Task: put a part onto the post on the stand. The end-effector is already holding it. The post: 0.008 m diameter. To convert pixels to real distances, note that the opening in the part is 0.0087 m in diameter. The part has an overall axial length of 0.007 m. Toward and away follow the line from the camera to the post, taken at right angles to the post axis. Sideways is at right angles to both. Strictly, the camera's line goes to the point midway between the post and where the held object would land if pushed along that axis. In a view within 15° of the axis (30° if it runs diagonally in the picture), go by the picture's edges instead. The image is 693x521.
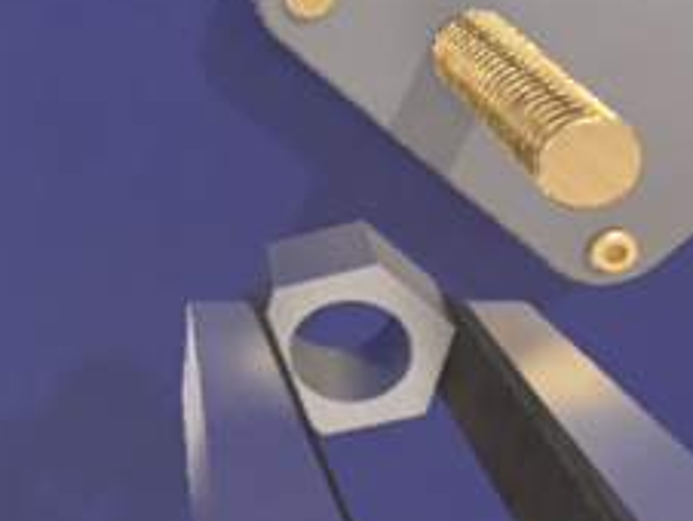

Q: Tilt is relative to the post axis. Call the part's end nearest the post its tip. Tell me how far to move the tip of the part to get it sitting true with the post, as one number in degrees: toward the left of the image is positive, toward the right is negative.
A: 3°

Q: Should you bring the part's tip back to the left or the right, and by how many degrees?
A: The left, 3°

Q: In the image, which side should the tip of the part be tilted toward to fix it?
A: Left

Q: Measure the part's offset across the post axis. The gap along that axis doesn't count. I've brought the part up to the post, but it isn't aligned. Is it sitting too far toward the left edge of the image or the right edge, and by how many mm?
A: The left edge, 21.4 mm

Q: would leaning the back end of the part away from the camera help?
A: yes
